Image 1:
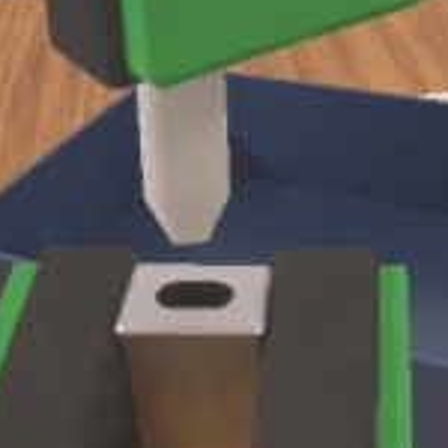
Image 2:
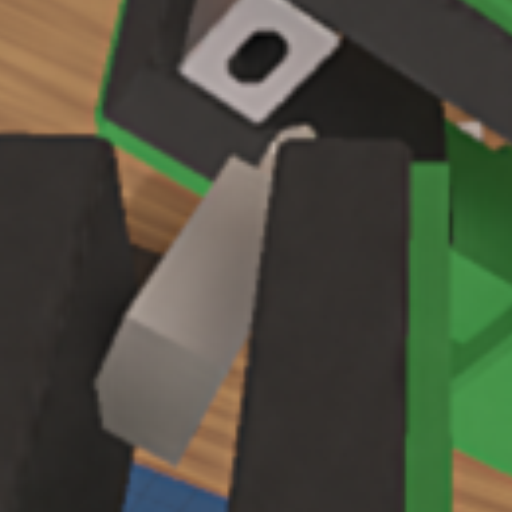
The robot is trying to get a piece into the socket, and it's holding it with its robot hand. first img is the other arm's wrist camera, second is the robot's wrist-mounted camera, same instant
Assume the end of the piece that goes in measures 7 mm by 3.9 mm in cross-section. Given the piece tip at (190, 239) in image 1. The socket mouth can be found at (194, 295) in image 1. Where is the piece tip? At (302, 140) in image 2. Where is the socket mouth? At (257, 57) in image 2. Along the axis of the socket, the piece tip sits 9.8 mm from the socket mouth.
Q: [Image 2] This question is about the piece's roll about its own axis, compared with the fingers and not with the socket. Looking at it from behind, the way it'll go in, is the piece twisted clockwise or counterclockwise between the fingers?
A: clockwise
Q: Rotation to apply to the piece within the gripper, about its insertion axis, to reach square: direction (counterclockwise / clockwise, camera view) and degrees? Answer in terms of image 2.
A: counterclockwise, 25°
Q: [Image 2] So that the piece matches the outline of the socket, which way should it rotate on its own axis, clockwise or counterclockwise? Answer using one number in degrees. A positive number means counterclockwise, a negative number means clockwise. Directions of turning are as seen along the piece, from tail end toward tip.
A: -16
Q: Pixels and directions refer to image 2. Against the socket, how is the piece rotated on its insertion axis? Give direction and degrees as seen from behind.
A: Anticlockwise 16°
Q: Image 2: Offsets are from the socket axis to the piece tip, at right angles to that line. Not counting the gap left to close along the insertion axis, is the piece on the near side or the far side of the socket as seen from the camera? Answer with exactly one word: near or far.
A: far
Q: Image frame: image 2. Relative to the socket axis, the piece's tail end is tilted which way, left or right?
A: Left
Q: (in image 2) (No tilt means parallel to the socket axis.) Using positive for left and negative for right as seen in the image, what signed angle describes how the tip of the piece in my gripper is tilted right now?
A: -13°
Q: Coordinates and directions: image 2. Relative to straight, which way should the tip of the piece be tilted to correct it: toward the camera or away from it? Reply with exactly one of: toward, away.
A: toward
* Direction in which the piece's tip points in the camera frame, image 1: [0.01, 0.96, 0.28]
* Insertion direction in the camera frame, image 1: [0.00, 0.86, 0.51]
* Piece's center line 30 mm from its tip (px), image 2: (190, 328)
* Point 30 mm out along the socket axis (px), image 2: (221, 270)
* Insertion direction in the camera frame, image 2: [0.01, -0.56, 0.83]
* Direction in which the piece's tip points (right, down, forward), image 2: [0.21, -0.41, 0.89]
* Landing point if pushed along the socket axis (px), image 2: (309, 78)
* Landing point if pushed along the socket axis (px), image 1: (201, 332)
